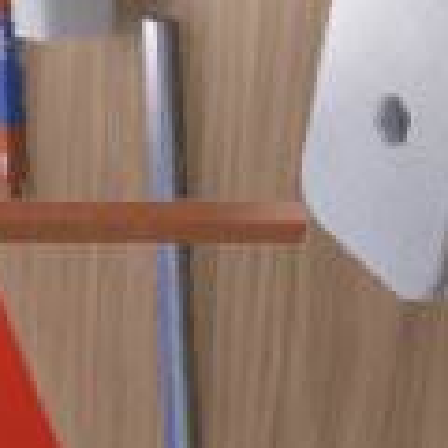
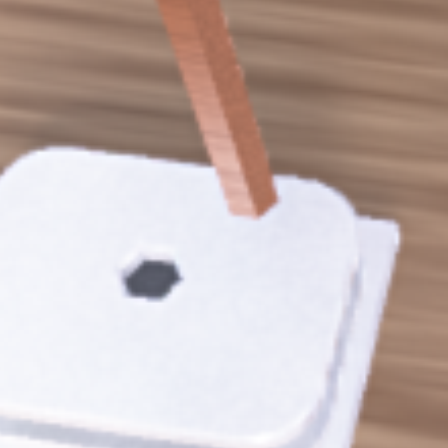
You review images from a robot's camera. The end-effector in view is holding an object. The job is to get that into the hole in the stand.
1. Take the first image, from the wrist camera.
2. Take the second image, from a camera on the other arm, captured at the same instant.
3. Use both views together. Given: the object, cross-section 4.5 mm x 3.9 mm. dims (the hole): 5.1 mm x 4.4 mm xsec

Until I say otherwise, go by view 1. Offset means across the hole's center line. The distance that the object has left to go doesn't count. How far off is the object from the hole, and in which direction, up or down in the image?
9.3 mm down
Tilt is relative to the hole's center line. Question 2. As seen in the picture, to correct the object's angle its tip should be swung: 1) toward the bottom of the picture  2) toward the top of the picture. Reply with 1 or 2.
2
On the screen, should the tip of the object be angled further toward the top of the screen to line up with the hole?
Yes
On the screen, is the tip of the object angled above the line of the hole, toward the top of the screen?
No
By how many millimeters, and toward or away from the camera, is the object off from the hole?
2.3 mm away from the camera.
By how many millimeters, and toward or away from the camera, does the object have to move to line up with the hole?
2.3 mm toward the camera.
